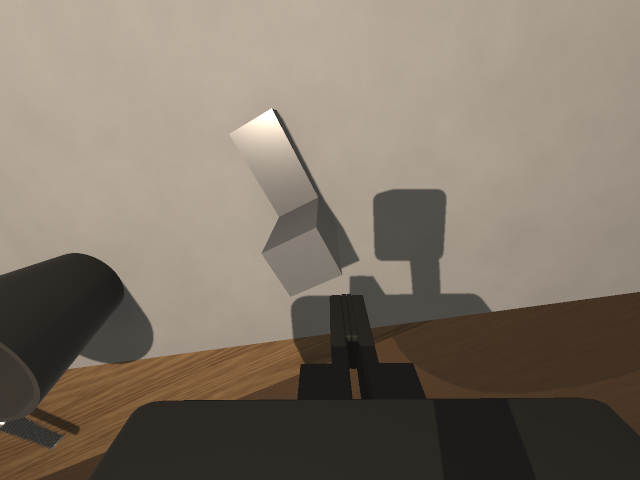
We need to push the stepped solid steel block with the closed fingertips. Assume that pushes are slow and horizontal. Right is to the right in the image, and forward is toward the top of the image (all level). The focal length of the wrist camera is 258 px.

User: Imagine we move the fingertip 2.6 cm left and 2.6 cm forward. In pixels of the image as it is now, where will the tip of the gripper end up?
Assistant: [293, 263]

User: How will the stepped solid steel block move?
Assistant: It slides, and turns clockwise by about 15° (seen from above).

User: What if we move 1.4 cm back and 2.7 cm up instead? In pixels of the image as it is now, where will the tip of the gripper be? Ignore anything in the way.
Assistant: [349, 372]

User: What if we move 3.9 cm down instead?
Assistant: [341, 269]
